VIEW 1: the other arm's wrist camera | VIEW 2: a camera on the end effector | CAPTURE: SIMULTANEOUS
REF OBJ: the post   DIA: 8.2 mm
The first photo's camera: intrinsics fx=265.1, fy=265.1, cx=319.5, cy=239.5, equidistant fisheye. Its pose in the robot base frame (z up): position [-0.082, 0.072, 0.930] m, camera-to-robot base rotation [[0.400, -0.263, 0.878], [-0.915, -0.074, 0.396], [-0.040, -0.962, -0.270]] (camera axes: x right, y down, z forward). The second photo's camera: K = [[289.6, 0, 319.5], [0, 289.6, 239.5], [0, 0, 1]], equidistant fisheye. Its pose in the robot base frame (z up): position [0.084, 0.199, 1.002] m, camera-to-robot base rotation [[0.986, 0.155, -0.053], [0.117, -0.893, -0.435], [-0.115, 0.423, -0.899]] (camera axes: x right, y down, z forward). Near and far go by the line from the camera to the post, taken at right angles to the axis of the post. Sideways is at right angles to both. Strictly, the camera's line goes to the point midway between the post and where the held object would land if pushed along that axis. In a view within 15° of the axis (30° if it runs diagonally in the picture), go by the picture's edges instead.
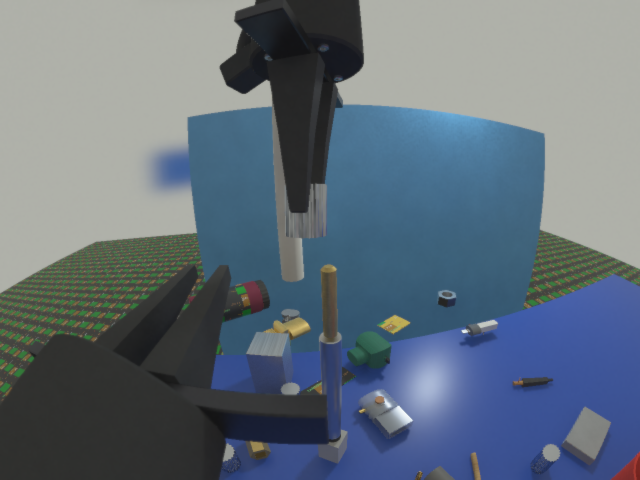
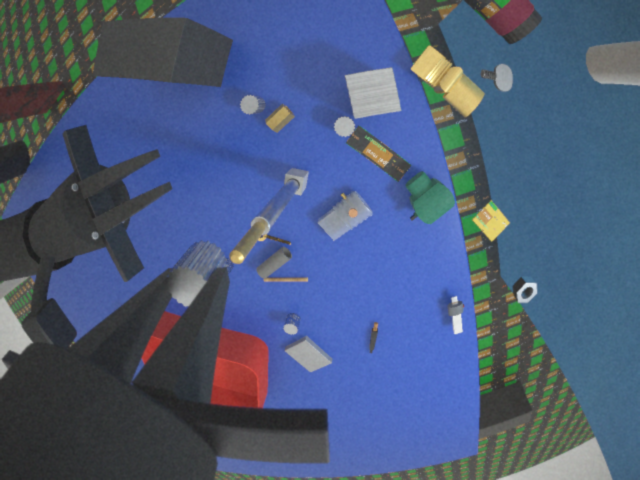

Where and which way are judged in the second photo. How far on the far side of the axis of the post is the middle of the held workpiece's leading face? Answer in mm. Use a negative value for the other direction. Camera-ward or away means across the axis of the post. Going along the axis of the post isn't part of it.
-2.2
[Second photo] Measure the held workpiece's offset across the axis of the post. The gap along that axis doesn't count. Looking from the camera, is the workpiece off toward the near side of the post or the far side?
Near side
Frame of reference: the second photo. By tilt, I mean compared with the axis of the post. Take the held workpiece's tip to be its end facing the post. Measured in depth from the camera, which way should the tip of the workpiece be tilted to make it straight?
Toward the camera
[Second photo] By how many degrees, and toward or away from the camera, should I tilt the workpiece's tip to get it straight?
4.7 degrees, toward the camera.
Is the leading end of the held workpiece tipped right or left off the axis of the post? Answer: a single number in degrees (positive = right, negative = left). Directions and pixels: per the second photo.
-4.8
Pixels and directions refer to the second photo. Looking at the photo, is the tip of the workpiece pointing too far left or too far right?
It's pointing too far left.
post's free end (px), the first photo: (328, 266)
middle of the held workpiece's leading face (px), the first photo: (306, 235)
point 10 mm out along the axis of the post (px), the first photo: (327, 247)
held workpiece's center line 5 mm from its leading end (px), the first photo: (306, 224)
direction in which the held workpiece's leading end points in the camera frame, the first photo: [0.01, 0.99, 0.16]
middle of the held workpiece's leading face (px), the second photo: (206, 259)
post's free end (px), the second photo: (235, 258)
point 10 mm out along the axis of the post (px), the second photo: (227, 268)
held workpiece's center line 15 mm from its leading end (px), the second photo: (195, 276)
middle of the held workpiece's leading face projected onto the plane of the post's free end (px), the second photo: (221, 243)
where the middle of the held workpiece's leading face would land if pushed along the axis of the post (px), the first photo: (308, 269)
